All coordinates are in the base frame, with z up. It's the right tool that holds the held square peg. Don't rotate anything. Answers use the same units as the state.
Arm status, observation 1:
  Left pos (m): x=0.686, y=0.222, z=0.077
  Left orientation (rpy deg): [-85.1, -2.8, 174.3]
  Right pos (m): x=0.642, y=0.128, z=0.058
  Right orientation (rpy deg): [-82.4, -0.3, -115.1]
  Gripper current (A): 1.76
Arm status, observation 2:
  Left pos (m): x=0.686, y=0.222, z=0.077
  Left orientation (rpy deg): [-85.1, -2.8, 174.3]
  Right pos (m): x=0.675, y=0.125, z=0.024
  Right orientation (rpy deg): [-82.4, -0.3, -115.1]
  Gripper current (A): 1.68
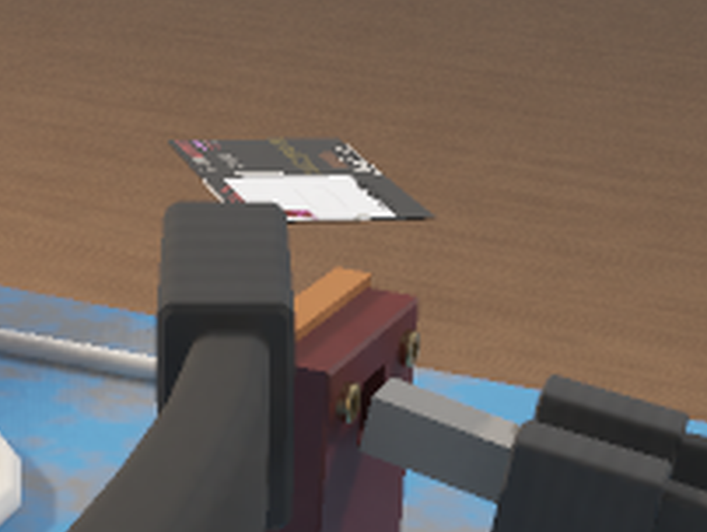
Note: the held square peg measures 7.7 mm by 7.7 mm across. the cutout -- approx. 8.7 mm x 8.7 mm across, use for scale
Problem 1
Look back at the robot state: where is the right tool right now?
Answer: x=0.675, y=0.125, z=0.024
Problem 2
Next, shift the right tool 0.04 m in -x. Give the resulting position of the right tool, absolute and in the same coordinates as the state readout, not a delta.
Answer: x=0.635, y=0.125, z=0.024
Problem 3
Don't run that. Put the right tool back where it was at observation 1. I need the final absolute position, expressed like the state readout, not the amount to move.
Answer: x=0.642, y=0.128, z=0.058
